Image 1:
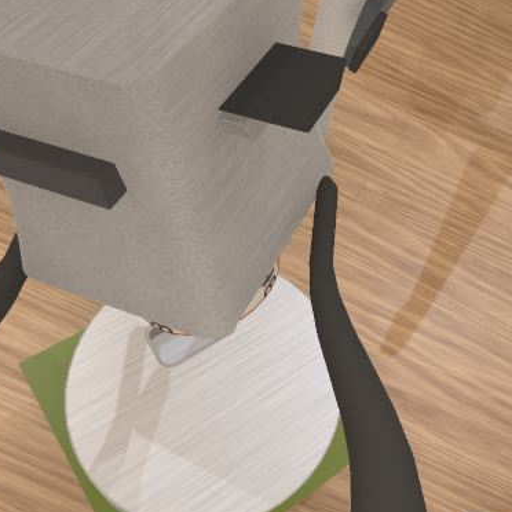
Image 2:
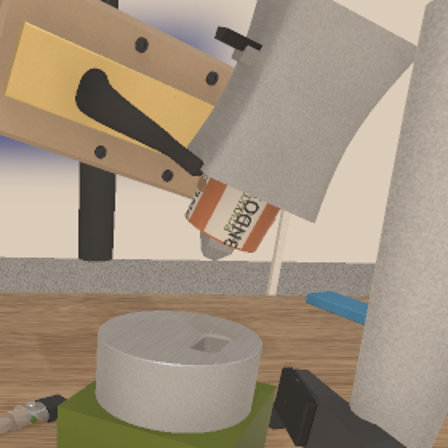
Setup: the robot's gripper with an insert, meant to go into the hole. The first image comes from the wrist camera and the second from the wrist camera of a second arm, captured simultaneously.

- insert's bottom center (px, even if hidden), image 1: [215, 296]
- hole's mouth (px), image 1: [191, 328]
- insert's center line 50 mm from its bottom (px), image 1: [152, 92]
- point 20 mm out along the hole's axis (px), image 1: [194, 300]
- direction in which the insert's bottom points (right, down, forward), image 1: [0.00, 0.69, 0.72]
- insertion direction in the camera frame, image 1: [-0.27, 0.46, 0.84]
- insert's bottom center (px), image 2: [207, 254]
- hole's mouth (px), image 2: [210, 342]
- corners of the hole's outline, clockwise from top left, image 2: [188, 347], [205, 333], [230, 338], [215, 352]
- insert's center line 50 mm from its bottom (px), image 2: [292, 98]
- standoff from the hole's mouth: 31.0 mm
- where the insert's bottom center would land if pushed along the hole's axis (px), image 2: [197, 341]
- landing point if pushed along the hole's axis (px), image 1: [207, 341]
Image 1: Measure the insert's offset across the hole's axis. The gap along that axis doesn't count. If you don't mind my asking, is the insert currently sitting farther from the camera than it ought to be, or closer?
closer
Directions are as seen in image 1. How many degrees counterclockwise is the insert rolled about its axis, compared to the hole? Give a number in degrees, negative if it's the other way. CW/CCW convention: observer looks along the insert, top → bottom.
31
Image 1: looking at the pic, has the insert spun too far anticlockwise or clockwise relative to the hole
anticlockwise
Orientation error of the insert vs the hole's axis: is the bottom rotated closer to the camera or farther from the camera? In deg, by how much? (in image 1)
closer, 16 deg
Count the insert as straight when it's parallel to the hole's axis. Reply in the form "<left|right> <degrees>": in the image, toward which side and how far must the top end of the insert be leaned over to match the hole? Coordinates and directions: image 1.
right 15
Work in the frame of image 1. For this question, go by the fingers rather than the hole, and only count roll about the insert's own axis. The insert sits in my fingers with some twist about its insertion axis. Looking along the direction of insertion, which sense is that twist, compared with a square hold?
Clockwise
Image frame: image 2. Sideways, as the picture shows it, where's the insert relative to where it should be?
Too far left
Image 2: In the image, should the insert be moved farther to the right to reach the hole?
Yes
